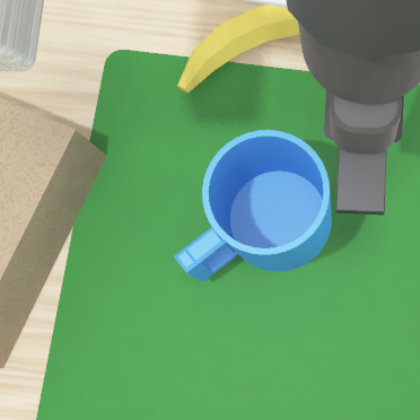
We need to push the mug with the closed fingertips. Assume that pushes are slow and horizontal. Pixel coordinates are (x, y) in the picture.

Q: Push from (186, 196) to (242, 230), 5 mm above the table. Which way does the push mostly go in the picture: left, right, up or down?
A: right

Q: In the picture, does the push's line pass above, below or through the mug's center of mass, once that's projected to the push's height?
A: Below it

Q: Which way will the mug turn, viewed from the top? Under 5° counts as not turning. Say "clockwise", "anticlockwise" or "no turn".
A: anticlockwise
